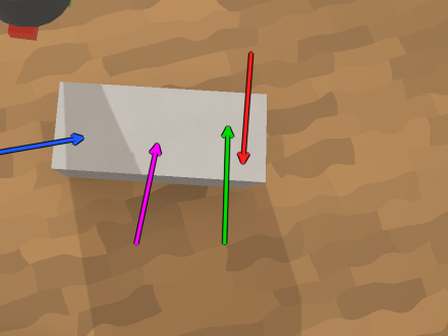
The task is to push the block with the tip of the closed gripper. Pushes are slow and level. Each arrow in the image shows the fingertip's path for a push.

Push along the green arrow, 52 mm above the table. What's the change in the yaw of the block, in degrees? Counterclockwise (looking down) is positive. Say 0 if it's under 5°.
27
